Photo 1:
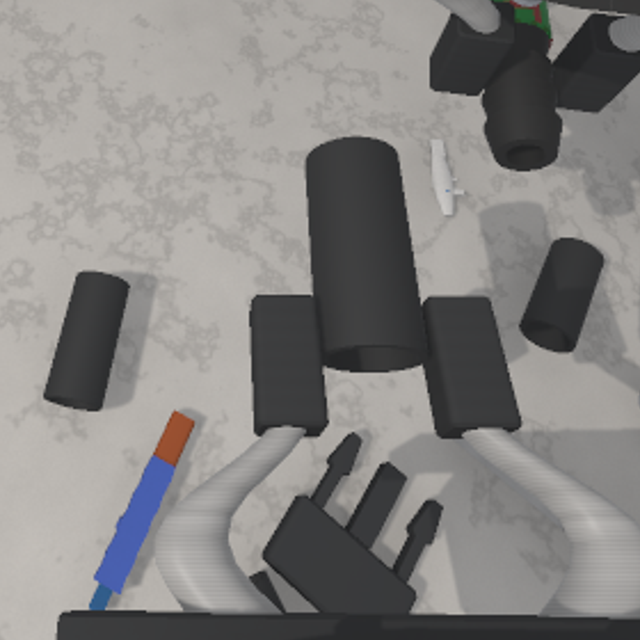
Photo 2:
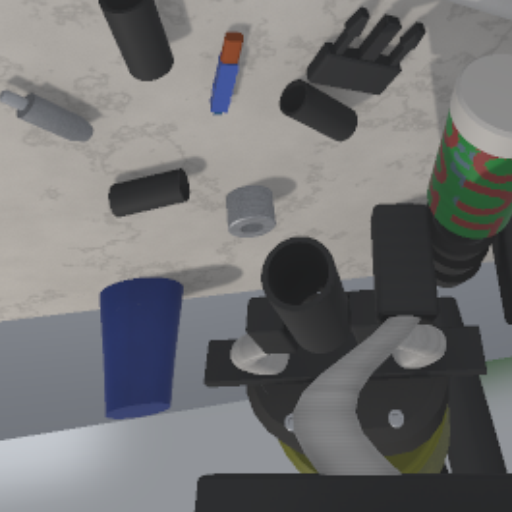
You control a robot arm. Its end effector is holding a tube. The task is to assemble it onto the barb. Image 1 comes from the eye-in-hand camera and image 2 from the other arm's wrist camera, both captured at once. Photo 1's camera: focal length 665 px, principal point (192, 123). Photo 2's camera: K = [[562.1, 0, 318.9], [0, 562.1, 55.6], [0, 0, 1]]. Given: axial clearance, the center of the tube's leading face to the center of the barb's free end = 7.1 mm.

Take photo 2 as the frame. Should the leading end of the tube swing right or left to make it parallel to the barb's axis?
Right

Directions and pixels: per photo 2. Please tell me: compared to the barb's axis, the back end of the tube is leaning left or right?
Right

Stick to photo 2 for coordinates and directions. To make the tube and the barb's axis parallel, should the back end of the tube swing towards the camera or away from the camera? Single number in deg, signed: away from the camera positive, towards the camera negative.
-4

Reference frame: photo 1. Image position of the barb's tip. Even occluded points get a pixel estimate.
(525, 155)

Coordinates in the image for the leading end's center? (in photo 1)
(351, 160)

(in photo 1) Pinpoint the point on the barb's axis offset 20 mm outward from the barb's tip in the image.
(536, 245)

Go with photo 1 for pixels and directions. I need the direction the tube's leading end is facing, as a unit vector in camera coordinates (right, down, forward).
[0.04, -0.83, 0.55]

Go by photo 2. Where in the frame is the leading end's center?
(297, 272)

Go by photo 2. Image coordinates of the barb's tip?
(443, 262)

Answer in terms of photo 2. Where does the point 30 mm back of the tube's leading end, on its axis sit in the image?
(316, 310)

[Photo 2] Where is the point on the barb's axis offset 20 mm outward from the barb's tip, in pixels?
(430, 294)

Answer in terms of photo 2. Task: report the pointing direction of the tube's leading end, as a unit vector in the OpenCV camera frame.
[-0.15, -0.64, -0.75]

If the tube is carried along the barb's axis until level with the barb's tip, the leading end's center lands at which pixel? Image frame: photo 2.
(297, 260)

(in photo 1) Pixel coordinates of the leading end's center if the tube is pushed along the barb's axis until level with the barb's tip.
(352, 131)

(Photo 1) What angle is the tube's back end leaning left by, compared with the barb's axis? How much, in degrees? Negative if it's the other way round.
-8

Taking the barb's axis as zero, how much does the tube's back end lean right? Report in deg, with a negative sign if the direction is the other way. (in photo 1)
8

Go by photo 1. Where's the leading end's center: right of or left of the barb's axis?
Left

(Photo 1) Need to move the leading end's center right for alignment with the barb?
Yes
